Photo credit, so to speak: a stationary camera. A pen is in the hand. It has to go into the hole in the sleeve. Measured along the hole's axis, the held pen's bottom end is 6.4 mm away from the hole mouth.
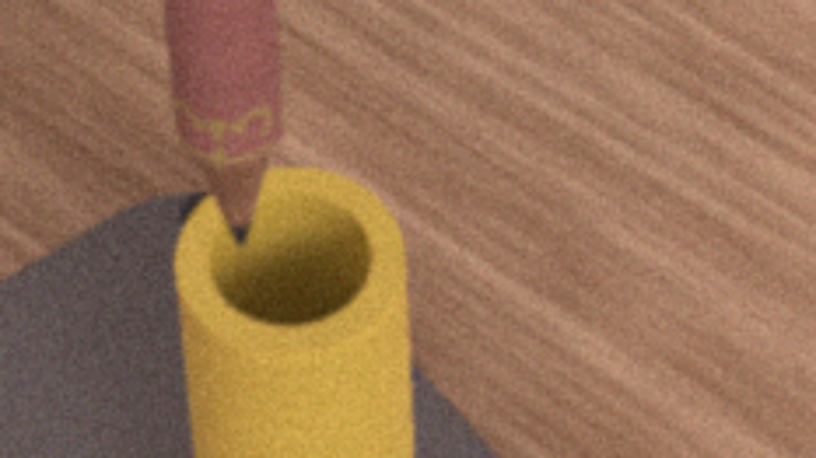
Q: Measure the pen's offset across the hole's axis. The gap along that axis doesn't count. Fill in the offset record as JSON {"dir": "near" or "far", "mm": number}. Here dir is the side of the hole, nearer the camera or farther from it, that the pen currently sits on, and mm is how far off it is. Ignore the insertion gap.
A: {"dir": "near", "mm": 2.8}
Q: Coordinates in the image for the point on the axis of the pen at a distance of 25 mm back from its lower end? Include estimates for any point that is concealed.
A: (219, 4)
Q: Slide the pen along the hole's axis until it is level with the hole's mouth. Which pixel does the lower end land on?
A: (245, 296)
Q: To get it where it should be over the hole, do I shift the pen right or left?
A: right
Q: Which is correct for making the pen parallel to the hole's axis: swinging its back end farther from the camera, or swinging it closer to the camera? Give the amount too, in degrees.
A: closer, 2 degrees
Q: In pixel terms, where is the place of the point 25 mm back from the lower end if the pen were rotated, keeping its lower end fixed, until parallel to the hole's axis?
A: (221, 15)
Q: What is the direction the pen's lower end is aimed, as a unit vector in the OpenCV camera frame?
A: [0.04, 0.66, 0.75]
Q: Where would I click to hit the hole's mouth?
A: (290, 259)
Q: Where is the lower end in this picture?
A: (241, 242)
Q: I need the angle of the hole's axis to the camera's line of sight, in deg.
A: 36 degrees
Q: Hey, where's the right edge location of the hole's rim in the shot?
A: (372, 252)
